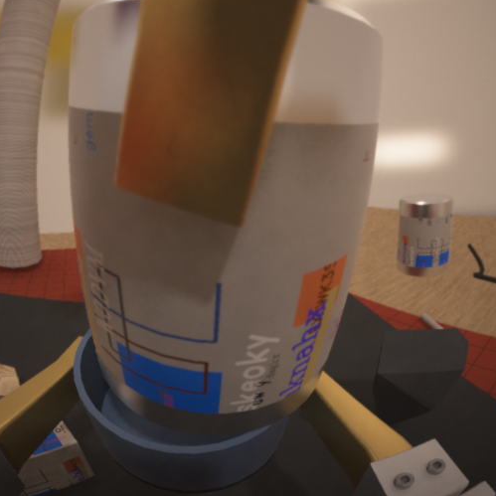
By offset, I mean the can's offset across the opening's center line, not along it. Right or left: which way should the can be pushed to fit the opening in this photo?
It should be pushed to the left.
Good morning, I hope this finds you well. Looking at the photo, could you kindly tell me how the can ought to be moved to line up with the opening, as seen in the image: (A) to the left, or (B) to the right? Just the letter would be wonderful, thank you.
A
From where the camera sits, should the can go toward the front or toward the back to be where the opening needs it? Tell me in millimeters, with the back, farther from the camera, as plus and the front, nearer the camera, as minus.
+2.5 mm
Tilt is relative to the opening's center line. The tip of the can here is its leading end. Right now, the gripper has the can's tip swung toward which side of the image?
Left
